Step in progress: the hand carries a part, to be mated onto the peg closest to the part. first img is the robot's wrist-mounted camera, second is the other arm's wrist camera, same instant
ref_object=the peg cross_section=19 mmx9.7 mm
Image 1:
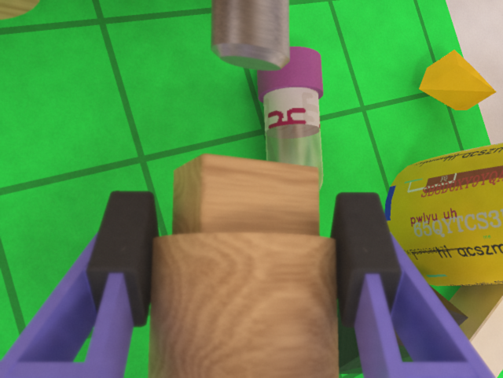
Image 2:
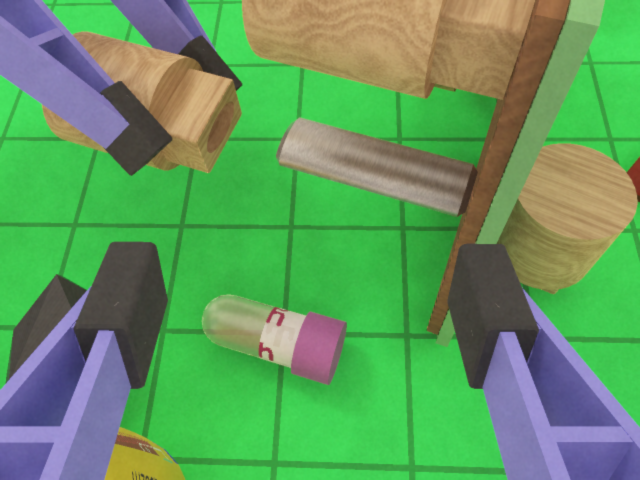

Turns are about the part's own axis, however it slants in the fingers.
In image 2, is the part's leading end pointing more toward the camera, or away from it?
toward

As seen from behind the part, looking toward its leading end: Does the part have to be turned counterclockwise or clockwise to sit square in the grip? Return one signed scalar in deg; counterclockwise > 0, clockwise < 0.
26

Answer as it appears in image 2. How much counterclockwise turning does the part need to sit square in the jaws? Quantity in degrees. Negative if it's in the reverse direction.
-26

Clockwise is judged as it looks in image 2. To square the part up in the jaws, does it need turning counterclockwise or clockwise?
clockwise

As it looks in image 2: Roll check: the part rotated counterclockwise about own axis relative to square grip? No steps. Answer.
yes
